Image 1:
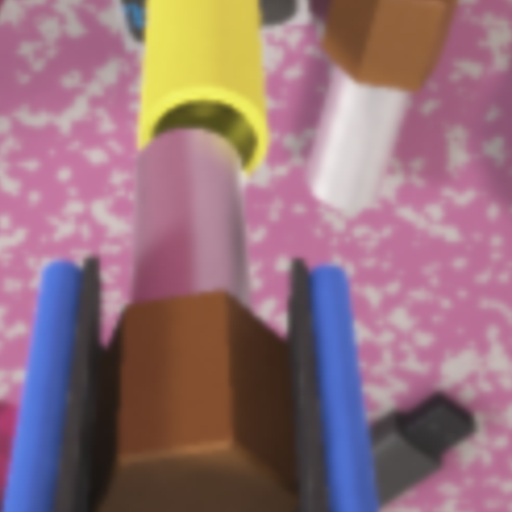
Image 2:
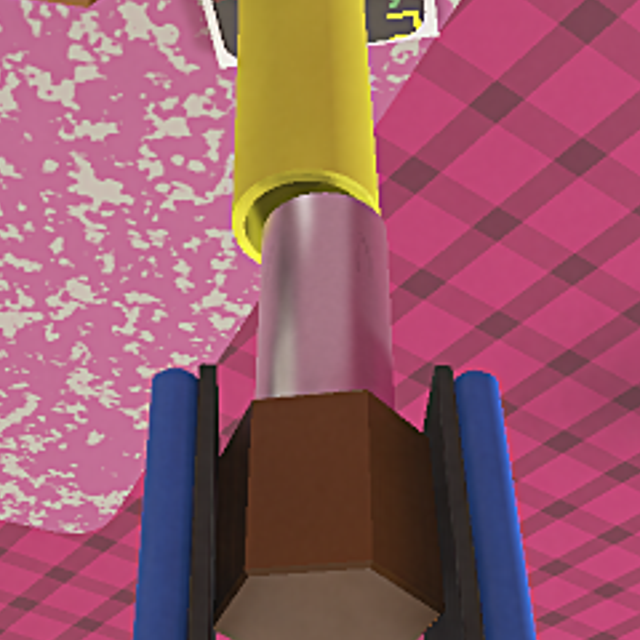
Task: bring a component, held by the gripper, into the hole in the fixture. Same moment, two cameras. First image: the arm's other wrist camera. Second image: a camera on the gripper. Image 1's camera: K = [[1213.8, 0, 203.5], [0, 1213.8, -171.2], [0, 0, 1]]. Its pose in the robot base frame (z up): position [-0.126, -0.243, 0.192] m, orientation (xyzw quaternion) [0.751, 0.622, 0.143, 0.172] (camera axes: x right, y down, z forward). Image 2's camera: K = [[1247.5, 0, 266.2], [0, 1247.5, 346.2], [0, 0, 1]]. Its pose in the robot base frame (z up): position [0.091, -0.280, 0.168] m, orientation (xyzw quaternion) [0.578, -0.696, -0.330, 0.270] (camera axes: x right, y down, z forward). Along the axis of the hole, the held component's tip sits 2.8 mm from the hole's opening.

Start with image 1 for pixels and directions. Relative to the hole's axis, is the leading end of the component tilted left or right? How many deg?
1.4° left
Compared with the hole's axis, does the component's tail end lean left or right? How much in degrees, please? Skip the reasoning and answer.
1.4° right
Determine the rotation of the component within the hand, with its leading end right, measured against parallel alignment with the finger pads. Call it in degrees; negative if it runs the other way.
-1.6
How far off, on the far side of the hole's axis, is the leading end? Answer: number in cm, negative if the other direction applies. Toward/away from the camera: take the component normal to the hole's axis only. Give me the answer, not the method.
0.19
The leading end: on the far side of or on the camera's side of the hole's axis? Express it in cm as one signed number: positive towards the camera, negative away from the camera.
-0.19
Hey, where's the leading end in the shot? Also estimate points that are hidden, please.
(188, 166)
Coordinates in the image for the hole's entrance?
(203, 141)
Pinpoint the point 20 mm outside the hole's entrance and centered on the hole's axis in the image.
(203, 249)
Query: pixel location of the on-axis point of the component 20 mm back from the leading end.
(190, 278)
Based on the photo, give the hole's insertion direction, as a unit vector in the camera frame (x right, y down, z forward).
[0.00, -0.44, 0.90]
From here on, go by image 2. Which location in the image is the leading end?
(324, 231)
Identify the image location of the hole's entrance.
(306, 226)
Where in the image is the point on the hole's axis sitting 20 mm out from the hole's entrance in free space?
(308, 354)
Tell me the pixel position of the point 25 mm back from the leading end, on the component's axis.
(324, 399)
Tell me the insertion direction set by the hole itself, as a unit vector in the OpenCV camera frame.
[0.00, -0.77, 0.64]
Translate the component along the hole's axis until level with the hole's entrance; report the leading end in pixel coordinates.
(323, 215)
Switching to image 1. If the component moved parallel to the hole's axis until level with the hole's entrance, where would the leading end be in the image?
(188, 152)
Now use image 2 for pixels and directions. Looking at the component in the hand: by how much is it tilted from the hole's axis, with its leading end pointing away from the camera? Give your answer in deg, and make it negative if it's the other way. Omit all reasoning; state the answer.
0.2
